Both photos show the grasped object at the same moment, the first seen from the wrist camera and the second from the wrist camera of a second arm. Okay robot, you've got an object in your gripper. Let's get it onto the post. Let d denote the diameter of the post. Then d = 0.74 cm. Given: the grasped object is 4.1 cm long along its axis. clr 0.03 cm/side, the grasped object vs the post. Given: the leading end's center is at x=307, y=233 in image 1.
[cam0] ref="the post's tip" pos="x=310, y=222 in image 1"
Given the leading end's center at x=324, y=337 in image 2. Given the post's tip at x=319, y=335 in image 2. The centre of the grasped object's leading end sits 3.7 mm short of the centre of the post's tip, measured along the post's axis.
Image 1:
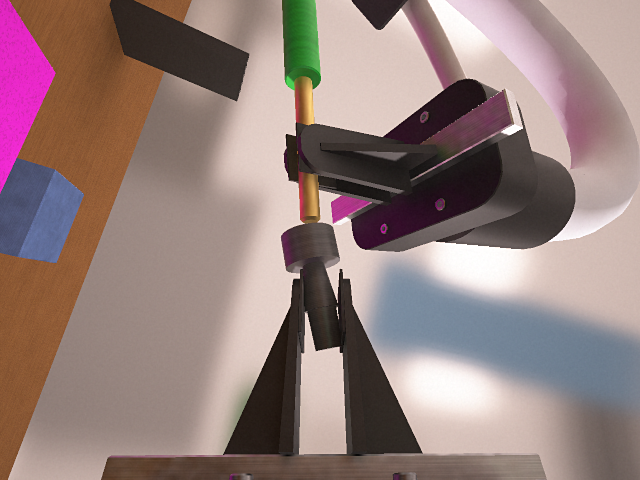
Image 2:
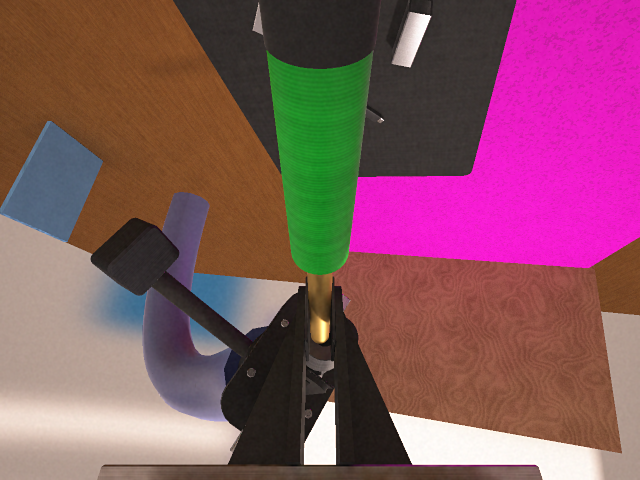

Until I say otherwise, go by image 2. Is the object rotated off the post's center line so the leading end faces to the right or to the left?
Right
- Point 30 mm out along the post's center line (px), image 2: x=319, y=358
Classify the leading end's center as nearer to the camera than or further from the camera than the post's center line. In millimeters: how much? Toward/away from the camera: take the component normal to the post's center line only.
0.6 mm further
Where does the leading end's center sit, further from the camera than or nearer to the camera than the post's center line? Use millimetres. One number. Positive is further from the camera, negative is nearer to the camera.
0.6
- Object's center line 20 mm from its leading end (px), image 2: x=319, y=356
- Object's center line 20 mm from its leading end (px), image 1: x=317, y=286
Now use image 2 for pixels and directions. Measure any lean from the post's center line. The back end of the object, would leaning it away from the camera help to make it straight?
Yes
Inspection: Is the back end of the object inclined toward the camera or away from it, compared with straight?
The back end is inclined 5° toward the camera.
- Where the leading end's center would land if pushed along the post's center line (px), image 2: x=324, y=334
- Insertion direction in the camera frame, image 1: [-0.06, -0.96, 0.27]
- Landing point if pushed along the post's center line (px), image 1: x=306, y=223
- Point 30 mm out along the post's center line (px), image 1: x=314, y=306
